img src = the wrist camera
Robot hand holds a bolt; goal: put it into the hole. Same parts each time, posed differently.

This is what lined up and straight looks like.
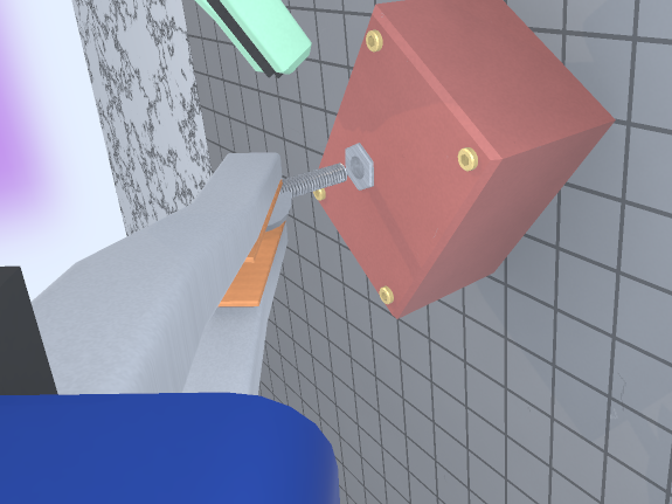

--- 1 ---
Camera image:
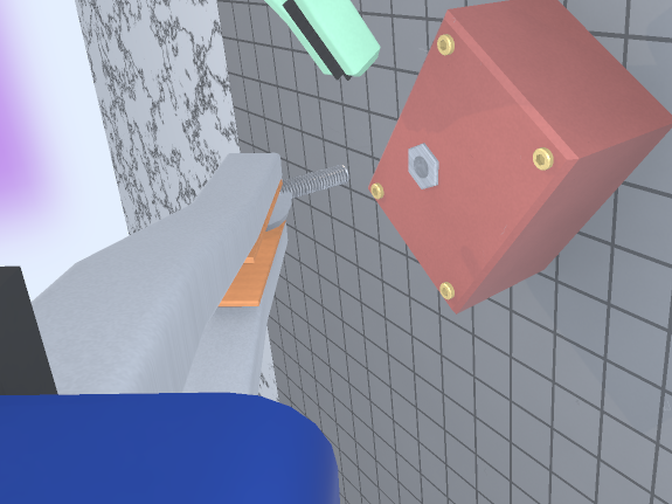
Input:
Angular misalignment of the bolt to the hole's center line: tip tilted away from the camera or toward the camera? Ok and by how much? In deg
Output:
toward, 2 deg
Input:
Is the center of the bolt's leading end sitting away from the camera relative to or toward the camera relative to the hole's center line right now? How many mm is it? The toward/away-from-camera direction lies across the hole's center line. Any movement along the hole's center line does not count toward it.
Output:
away, 4.0 mm
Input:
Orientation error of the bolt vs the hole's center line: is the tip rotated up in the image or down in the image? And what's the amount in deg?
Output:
down, 1 deg

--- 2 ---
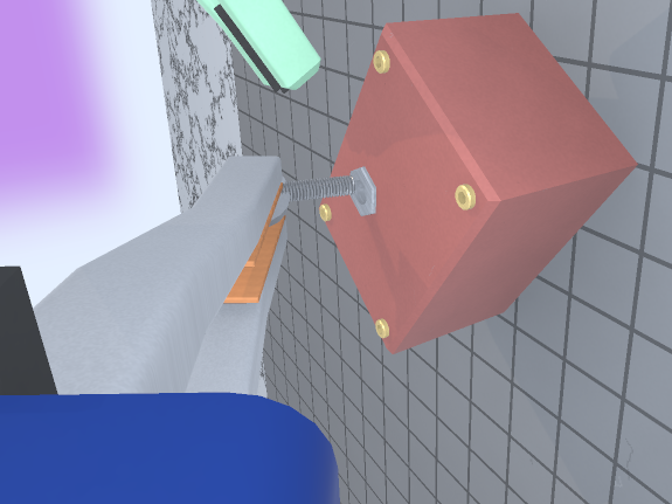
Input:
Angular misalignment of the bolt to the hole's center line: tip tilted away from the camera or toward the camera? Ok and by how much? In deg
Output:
toward, 6 deg
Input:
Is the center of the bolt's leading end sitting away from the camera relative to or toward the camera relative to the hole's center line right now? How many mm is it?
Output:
away, 2.7 mm
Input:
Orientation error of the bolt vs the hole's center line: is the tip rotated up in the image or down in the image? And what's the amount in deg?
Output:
down, 6 deg

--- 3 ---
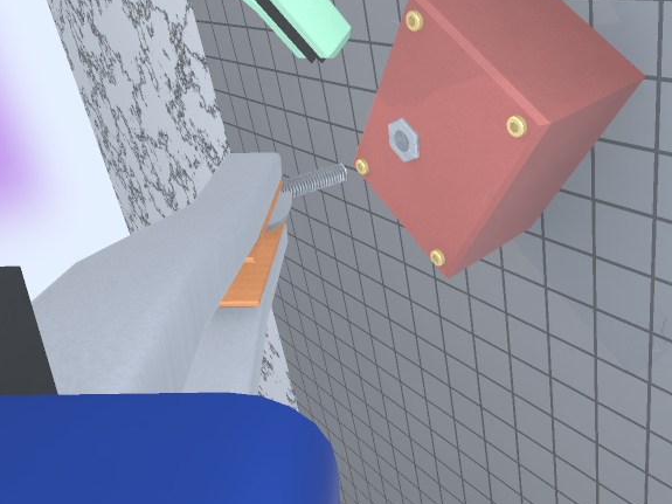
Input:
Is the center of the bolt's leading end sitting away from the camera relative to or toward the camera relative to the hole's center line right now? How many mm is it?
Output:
toward, 0.8 mm
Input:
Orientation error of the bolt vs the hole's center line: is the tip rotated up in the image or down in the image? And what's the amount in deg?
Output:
down, 6 deg

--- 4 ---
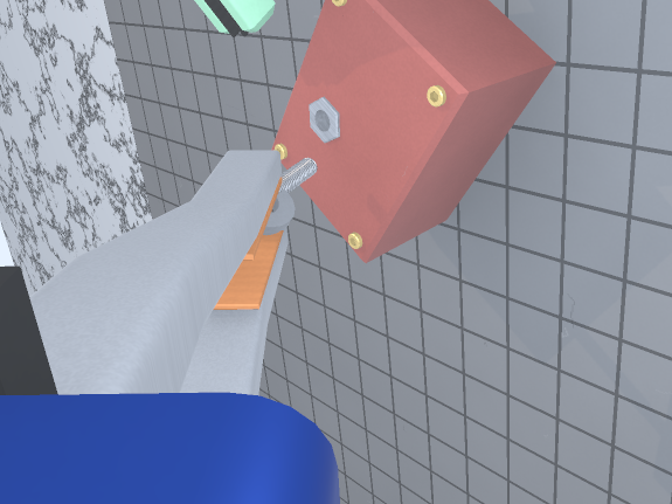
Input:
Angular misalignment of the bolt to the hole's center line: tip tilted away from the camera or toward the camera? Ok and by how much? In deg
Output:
away, 19 deg
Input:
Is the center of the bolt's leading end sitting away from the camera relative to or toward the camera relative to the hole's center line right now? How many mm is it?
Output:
toward, 0.9 mm
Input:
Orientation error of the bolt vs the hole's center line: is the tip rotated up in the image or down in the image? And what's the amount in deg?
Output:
up, 8 deg

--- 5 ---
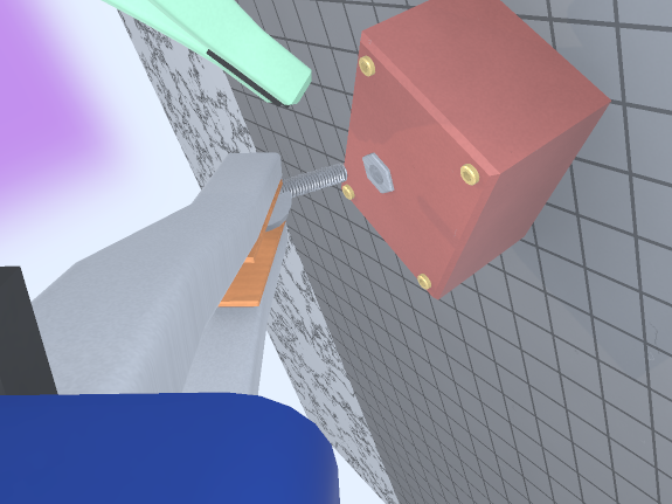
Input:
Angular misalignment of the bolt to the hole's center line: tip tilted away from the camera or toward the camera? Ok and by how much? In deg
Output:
away, 8 deg
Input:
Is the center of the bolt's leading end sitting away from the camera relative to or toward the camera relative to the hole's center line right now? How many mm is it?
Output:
toward, 8.7 mm
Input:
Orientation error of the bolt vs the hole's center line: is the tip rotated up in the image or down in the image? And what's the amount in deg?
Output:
down, 11 deg

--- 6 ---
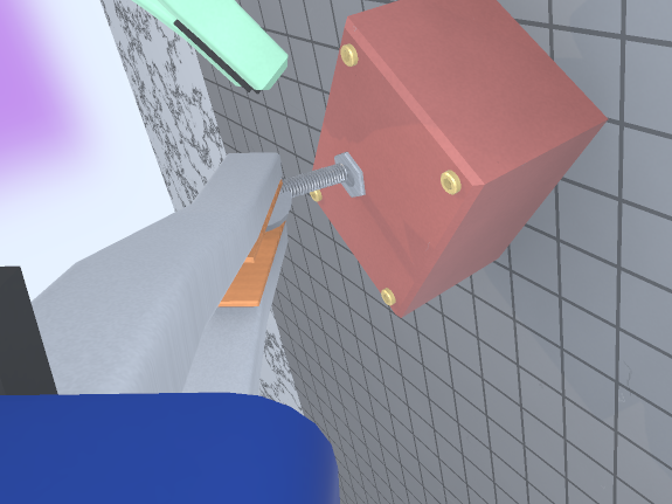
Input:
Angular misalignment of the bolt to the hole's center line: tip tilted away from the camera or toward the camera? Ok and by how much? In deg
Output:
away, 5 deg
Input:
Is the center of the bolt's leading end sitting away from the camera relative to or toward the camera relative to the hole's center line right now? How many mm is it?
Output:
away, 0.8 mm
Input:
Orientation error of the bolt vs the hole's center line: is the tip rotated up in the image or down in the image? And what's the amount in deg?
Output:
down, 6 deg

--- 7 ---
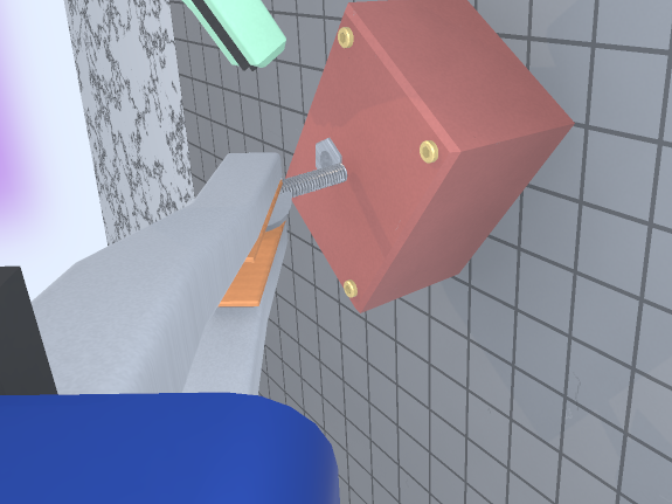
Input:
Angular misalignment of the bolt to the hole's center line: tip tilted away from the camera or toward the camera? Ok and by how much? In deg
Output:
toward, 1 deg
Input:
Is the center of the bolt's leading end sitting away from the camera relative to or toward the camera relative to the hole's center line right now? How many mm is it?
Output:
toward, 8.3 mm
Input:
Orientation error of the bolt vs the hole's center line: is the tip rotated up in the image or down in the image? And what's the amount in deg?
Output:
up, 3 deg
